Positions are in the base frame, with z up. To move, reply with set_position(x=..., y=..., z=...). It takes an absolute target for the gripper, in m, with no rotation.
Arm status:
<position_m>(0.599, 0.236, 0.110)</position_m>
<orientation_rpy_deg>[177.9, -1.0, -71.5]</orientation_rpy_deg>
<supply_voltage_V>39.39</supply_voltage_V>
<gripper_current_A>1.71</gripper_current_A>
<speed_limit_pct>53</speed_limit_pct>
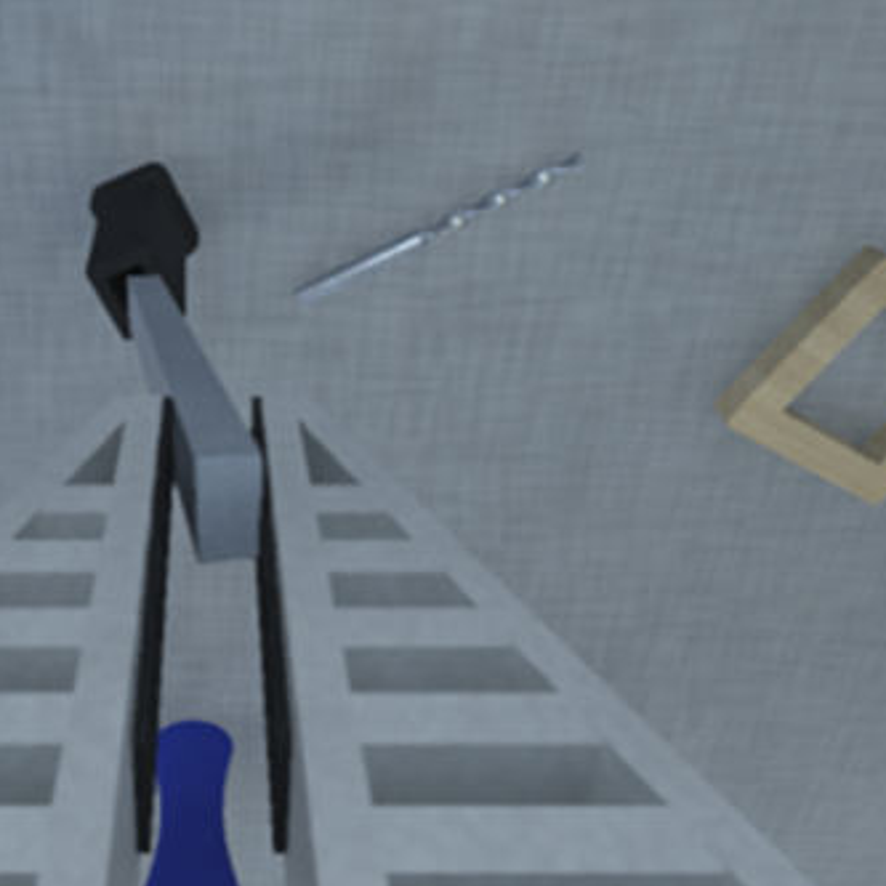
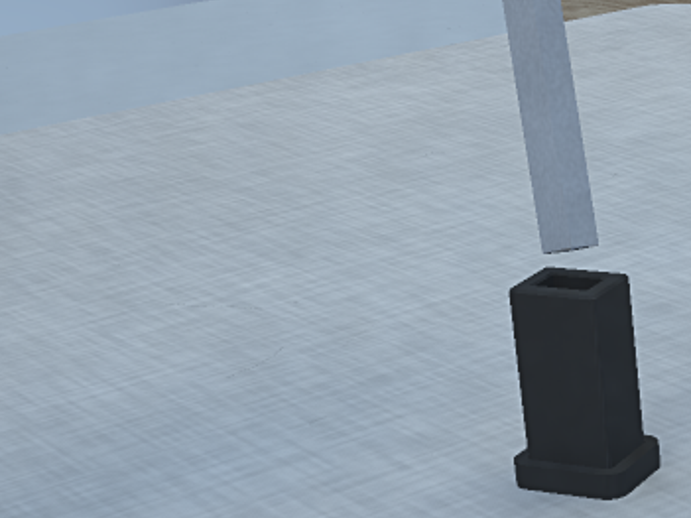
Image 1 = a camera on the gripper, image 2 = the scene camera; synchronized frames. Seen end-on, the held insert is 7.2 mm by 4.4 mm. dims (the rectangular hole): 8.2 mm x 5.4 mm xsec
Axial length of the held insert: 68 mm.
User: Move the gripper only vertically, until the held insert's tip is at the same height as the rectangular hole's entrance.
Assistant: set_position(x=0.599, y=0.236, z=0.106)
